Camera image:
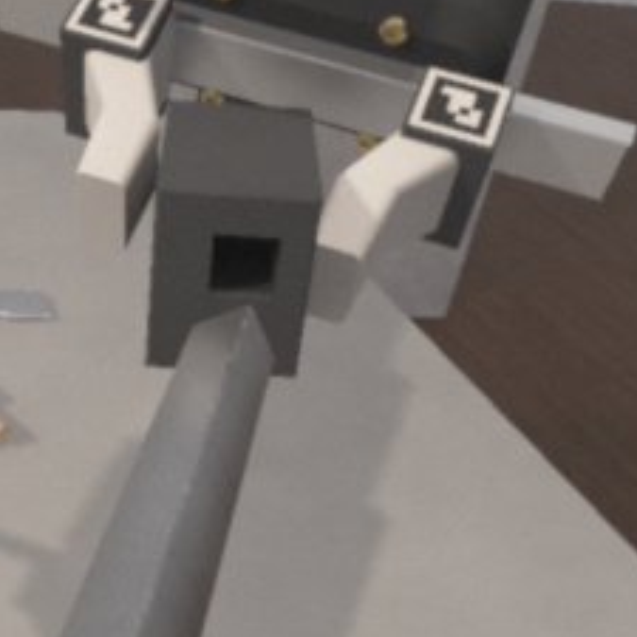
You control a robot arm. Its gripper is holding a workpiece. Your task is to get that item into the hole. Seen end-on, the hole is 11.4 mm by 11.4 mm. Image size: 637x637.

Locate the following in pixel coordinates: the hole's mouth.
[244, 267]
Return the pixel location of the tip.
[233, 343]
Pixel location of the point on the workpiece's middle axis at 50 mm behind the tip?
[176, 507]
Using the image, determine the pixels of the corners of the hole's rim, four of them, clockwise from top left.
[213, 233], [282, 238], [274, 301], [207, 296]
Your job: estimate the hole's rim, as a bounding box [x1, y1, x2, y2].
[207, 233, 282, 301]
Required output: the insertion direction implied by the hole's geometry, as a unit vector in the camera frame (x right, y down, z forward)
[0.09, -0.60, 0.80]
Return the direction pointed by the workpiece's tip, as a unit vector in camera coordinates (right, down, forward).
[0.22, -0.50, 0.83]
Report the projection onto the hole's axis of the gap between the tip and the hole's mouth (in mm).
22.6 mm
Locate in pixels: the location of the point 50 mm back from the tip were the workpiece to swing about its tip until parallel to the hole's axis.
[229, 546]
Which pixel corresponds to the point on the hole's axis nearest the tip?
[244, 332]
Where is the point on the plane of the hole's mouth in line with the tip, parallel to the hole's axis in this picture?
[234, 278]
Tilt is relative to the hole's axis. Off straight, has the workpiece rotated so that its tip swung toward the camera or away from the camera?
Away from the camera
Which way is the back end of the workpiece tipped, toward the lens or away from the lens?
Toward the lens
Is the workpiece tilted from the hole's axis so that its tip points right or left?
Right
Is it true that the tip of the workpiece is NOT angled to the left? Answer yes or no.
yes
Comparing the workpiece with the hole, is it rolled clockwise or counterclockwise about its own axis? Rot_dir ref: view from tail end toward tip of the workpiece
Counterclockwise
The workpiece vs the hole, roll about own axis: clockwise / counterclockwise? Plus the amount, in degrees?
Counterclockwise, 30 degrees
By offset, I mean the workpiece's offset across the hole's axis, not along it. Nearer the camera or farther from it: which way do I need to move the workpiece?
Nearer the camera.
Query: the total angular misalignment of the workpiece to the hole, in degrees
9 degrees
